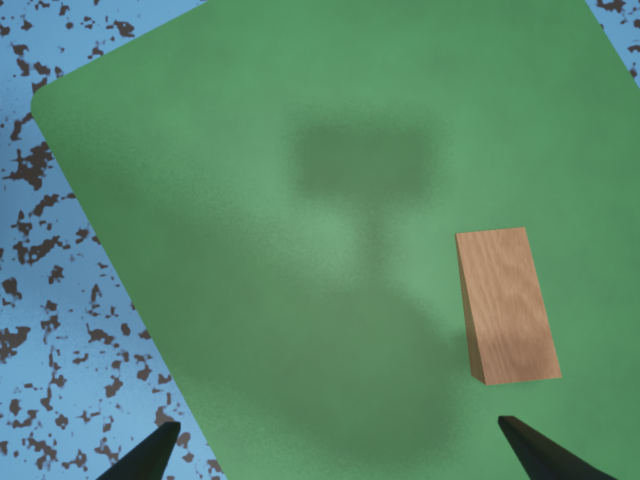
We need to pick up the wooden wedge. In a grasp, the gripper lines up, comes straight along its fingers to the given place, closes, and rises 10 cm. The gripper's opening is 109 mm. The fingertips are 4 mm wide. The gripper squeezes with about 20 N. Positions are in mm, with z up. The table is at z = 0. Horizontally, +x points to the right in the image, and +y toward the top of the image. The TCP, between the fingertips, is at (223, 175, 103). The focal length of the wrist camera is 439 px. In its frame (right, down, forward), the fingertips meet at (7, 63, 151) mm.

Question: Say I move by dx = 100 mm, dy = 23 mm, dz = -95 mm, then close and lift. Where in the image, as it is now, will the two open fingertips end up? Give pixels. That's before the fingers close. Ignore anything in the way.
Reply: (409, 323) and (600, 320)

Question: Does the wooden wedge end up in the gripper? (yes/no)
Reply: yes

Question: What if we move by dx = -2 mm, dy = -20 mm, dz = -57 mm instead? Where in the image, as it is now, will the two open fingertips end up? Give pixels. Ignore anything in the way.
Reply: (211, 426) and (443, 421)

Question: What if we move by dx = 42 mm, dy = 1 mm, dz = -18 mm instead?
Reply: (304, 405) and (583, 401)

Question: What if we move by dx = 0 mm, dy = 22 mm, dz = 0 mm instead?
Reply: (182, 359) and (495, 354)

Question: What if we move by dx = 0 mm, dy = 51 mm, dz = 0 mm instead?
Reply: (184, 276) and (493, 273)

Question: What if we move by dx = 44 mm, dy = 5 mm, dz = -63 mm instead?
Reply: (309, 369) and (530, 366)

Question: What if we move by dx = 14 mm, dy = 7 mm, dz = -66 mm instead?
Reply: (250, 364) and (469, 361)

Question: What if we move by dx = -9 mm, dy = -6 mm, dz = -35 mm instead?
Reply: (183, 411) and (442, 406)
